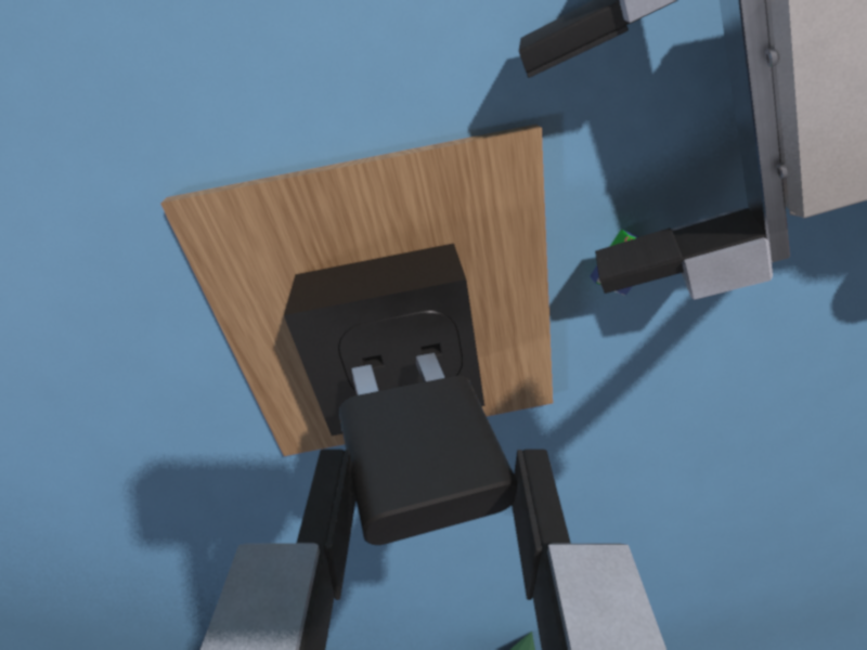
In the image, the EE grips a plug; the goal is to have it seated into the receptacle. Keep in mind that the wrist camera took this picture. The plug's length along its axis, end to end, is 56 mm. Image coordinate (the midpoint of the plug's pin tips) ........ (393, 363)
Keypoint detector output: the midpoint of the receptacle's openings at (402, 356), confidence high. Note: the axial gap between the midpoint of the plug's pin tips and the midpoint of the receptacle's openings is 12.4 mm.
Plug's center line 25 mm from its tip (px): (412, 420)
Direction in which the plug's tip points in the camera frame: [-0.29, -0.63, 0.72]
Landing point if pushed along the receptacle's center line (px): (392, 342)

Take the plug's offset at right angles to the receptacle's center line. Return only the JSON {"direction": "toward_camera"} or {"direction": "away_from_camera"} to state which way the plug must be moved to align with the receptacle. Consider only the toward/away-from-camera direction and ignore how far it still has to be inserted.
{"direction": "away_from_camera"}

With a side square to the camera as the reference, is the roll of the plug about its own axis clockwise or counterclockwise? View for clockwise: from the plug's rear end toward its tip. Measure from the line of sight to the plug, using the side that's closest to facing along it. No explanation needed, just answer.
Clockwise

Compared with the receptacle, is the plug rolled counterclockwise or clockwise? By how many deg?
10 degrees clockwise

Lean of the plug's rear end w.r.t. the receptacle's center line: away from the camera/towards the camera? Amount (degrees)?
9 degrees away

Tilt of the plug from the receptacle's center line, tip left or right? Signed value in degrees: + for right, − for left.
-11

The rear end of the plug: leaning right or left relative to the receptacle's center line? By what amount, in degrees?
11 degrees right
